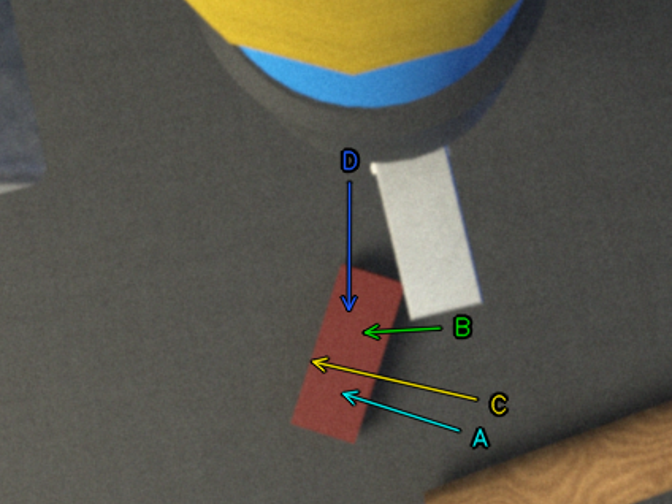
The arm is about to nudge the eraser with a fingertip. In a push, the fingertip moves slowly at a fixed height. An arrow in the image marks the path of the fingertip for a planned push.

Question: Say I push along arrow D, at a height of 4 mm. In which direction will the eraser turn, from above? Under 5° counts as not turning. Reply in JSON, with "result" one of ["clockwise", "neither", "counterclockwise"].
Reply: {"result": "neither"}
